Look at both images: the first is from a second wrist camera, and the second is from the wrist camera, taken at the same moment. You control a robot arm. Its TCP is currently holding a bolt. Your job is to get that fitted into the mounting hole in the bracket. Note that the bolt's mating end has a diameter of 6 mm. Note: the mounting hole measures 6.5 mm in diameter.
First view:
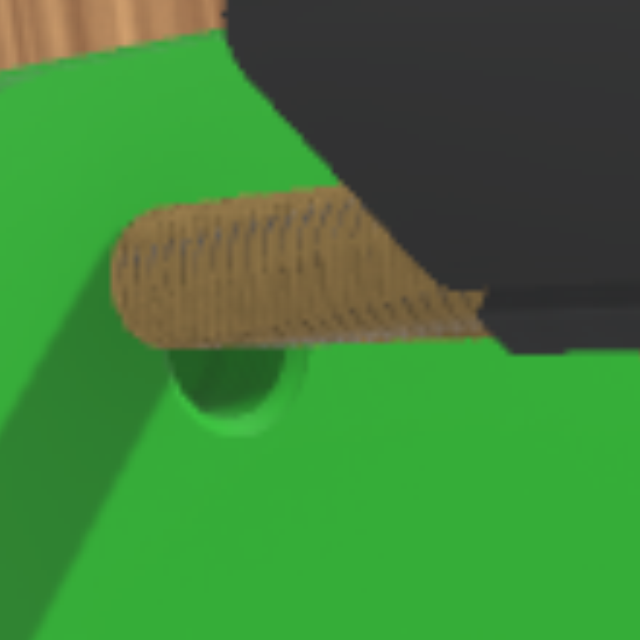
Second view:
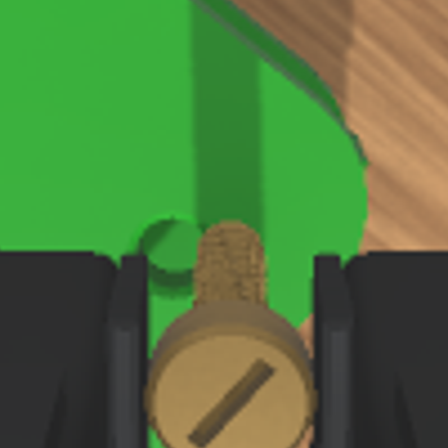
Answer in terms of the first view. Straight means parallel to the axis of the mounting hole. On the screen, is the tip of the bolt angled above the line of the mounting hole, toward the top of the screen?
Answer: No

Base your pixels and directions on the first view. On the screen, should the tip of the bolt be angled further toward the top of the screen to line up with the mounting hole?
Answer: Yes

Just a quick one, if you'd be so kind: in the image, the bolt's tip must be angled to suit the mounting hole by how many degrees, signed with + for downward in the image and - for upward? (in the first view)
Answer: -2°

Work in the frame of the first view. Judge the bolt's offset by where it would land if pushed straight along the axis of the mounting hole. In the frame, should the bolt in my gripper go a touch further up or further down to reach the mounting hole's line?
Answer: down

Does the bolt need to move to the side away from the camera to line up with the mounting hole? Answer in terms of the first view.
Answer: Yes

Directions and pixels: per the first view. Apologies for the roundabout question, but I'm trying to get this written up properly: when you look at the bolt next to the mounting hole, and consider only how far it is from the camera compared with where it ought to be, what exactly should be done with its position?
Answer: Move it farther from the camera

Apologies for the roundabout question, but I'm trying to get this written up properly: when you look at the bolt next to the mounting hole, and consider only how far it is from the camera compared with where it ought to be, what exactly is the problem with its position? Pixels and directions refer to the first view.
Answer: It's too close to the camera
